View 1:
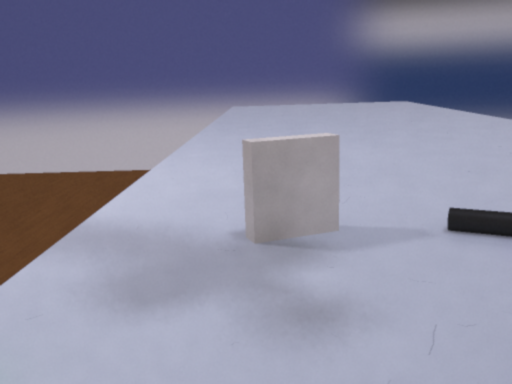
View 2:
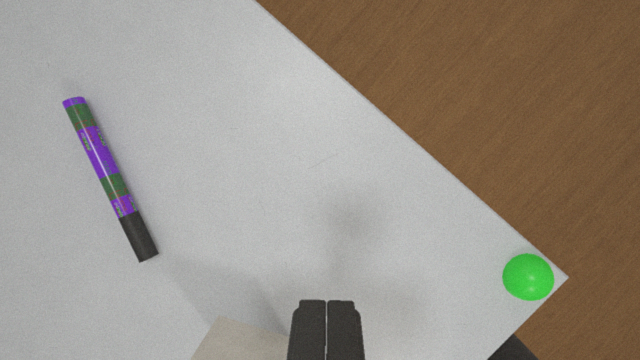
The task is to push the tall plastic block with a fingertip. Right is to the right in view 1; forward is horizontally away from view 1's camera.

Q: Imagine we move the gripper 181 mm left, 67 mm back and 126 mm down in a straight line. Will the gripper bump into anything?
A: No
